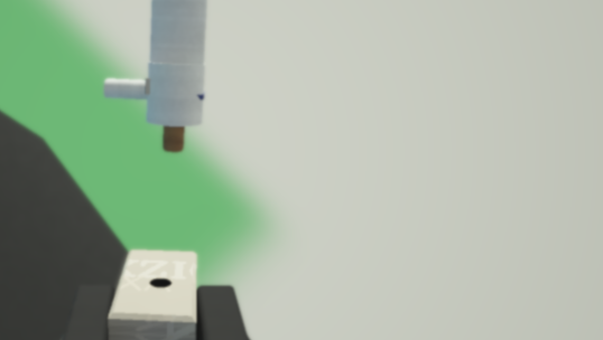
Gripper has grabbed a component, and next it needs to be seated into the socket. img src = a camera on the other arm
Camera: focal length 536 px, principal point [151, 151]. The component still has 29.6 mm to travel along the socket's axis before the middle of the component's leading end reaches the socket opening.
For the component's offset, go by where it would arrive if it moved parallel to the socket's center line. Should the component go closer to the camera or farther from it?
Farther
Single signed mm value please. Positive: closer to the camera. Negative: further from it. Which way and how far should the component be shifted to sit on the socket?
-7.1
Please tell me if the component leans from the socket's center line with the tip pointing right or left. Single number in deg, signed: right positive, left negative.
-2
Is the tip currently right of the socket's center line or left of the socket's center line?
right
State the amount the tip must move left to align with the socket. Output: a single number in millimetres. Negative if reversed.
2.2
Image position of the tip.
[172, 150]
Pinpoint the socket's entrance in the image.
[160, 282]
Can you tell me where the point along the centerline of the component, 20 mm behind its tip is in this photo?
[177, 38]
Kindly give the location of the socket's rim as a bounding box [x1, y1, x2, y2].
[149, 277, 171, 287]
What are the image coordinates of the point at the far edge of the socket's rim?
[160, 277]
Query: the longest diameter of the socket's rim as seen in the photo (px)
22 px
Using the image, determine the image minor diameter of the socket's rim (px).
10 px
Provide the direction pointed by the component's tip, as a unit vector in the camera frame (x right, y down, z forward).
[-0.03, 0.98, 0.20]
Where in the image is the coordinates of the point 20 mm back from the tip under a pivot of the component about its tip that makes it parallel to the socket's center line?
[173, 38]
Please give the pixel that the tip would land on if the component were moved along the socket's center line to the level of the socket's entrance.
[171, 299]
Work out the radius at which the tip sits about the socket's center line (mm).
7.4 mm
